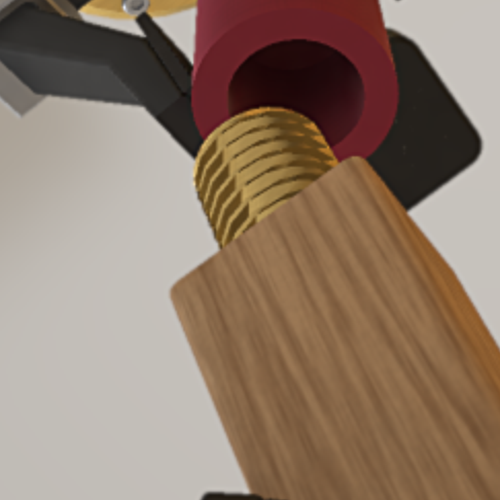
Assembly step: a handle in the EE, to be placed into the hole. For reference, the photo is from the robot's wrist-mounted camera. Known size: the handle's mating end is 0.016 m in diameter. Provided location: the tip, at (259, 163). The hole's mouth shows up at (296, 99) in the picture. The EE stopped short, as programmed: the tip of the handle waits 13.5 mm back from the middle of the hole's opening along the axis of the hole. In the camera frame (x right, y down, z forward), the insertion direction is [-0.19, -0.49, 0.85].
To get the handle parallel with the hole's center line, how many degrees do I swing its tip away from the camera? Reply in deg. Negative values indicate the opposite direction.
+1
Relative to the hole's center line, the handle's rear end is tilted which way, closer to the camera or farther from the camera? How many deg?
1° farther
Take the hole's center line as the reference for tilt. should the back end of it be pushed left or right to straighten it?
left
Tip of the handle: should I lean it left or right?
Right.
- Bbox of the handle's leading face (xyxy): [196, 109, 319, 215]
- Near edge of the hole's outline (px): (293, 39)
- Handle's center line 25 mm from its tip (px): (327, 298)
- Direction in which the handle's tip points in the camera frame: [-0.42, -0.48, 0.77]
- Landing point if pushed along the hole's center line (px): (257, 103)
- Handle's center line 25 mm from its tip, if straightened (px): (264, 304)
